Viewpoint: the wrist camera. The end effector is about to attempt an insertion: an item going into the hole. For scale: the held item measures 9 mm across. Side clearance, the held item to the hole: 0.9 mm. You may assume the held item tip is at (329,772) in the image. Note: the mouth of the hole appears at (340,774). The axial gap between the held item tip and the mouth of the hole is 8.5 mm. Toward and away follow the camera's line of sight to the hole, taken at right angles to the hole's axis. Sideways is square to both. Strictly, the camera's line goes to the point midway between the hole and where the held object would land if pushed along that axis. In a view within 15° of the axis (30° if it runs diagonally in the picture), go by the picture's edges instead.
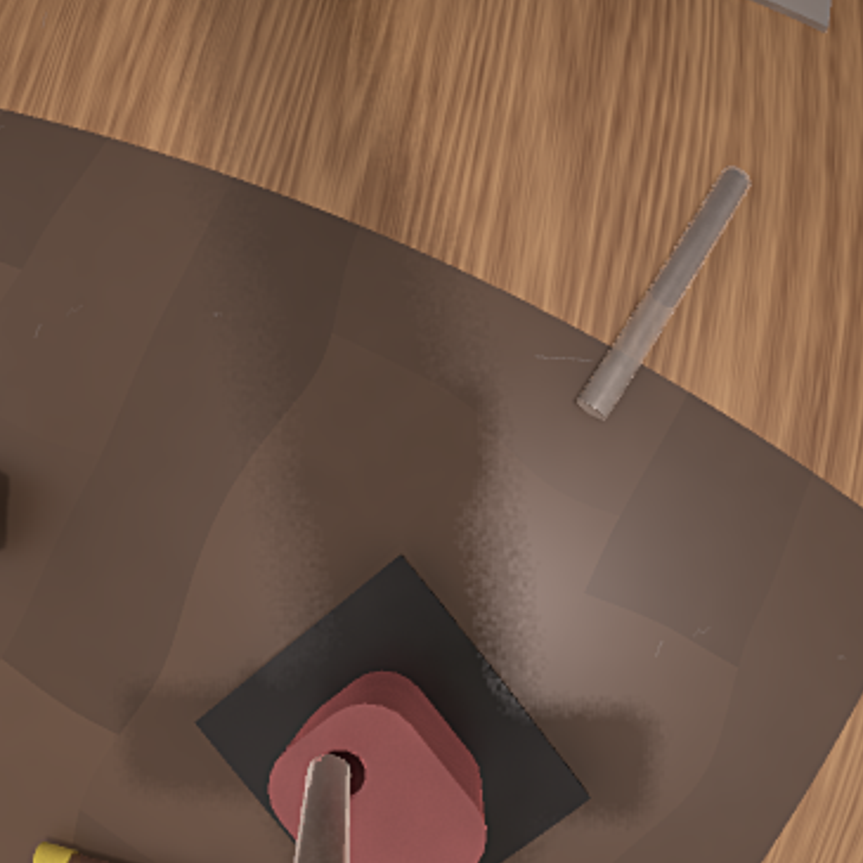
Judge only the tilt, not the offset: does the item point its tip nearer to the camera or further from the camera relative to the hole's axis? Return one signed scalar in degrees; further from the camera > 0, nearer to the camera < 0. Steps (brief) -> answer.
Tip at (329,772)
30 mm back along its center line: (323,843)
If it were straight, that would be at (302,822)
The difference has a component of 10.8 px further from the camera
At about 5.28 px/mm, that's 10.8 / 5.28 = 2.0 mm
Its back end leans asin(2.0 / 30) = 4° that way, so its tip points nearer to the camera
So: -4
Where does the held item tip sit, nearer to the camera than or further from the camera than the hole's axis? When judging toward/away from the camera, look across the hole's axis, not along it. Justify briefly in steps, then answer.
Tip at (329,772), hole at (340,774)
Gap along the axis ≈ 8.5 mm
Pushed straight in, it lands at (334,760)
Its miss has a component of 10.2 px nearer to the camera
Scale that way ≈ 4.34 px/mm
Offset = 10.2 / 4.34 = 2.4 mm
So: Nearer
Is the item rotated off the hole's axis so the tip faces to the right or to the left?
Left
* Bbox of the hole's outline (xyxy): [316, 751, 365, 798]
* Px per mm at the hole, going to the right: 4.6
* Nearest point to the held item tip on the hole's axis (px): (334,786)
